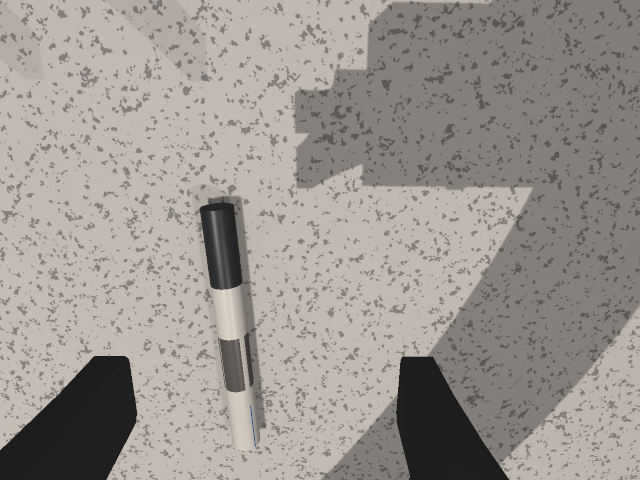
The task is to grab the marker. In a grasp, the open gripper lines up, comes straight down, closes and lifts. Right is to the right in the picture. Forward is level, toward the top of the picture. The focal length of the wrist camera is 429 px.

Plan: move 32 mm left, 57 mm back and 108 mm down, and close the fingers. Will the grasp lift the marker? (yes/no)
no
